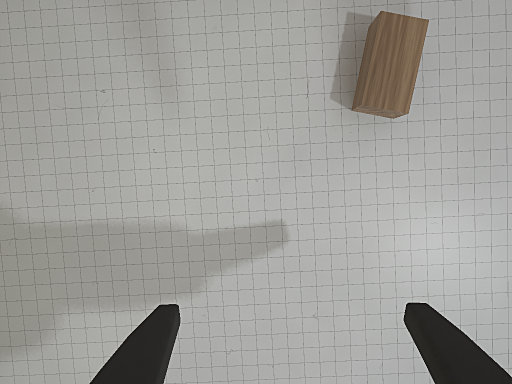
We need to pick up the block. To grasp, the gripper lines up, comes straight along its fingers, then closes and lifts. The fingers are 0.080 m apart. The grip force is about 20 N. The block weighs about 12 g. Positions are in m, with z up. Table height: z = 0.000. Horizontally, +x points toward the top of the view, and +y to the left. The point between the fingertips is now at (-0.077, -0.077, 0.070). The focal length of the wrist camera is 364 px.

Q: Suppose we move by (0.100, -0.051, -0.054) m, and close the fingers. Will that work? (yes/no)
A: yes
